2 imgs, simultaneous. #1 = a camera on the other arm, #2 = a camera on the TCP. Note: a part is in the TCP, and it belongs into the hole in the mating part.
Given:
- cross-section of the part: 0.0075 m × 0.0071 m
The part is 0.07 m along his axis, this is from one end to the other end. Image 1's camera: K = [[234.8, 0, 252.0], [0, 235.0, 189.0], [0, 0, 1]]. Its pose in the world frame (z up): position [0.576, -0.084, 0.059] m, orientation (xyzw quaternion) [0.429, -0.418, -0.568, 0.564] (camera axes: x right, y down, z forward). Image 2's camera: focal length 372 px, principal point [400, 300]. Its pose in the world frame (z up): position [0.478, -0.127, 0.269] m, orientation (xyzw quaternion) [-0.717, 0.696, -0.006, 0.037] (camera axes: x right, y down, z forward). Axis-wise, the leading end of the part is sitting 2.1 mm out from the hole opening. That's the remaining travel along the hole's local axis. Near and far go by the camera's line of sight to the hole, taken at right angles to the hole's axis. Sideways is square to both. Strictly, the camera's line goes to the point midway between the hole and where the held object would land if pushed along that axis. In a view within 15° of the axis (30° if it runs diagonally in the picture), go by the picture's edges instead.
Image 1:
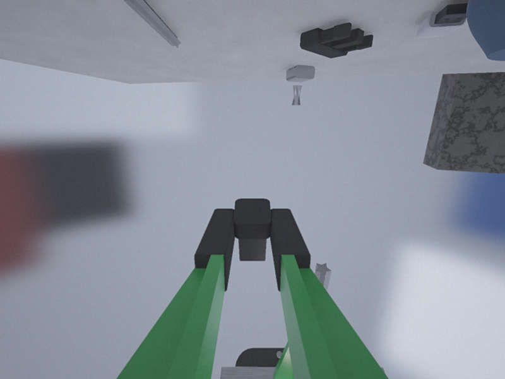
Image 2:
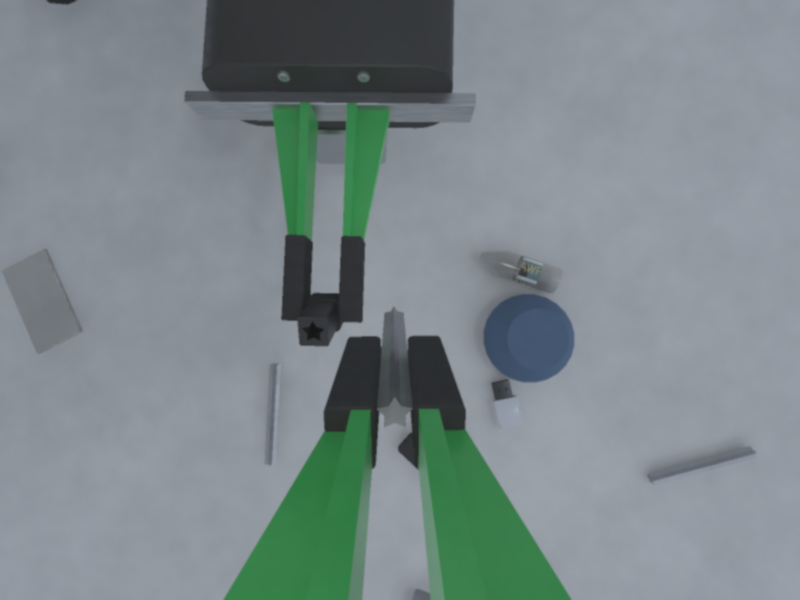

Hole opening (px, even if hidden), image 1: [252, 249]
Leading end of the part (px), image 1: [322, 268]
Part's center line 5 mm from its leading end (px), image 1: [321, 275]
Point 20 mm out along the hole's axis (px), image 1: [252, 272]
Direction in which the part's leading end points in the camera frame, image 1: [-0.05, -0.82, -0.56]
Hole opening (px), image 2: [313, 331]
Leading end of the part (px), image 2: [394, 315]
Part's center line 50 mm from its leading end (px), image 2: [394, 371]
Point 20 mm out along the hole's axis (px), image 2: [298, 355]
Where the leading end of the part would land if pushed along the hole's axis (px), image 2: [394, 313]
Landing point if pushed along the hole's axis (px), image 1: [323, 265]

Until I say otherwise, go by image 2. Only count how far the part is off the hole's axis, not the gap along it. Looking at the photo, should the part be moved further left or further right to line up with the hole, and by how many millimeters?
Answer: Further left, 27 mm

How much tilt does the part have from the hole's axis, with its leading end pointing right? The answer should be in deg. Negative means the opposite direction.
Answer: -1

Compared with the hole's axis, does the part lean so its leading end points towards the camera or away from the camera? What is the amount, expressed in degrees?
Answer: Away, 5 degrees

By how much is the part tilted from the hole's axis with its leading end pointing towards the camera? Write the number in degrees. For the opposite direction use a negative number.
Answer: -5

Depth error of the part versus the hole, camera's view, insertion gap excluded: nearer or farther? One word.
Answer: nearer

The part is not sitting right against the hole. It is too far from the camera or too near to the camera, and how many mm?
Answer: Too near to the camera, by 20 mm.

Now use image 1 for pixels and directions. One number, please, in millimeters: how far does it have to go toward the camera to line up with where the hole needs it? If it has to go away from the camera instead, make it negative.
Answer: -1 mm

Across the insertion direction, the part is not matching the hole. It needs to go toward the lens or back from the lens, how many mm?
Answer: Back from the lens, 1 mm.
